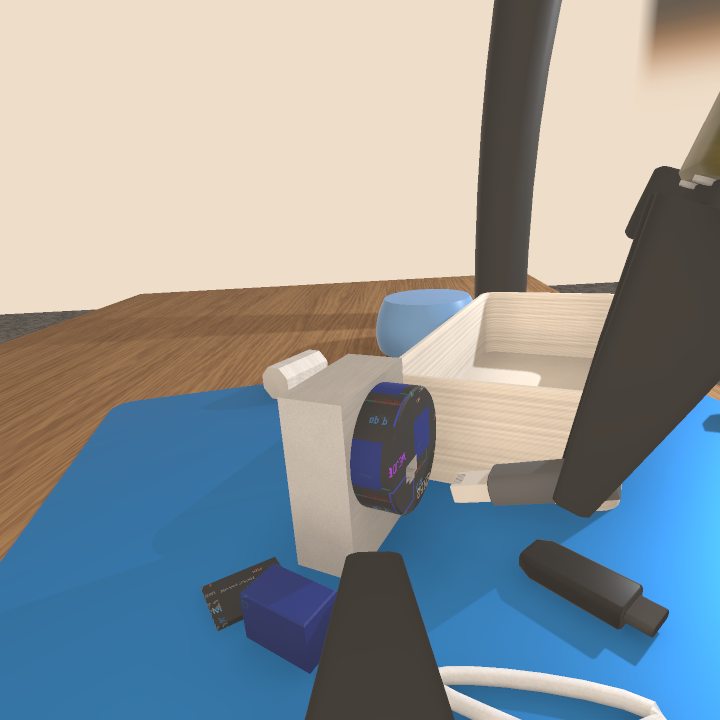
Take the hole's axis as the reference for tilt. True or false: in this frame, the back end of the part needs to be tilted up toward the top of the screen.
False
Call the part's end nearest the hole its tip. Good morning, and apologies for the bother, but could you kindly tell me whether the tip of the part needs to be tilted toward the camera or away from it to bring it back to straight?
Toward
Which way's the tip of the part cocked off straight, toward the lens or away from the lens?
Away
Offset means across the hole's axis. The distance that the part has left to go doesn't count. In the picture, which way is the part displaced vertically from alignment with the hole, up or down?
Down
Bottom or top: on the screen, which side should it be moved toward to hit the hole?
top
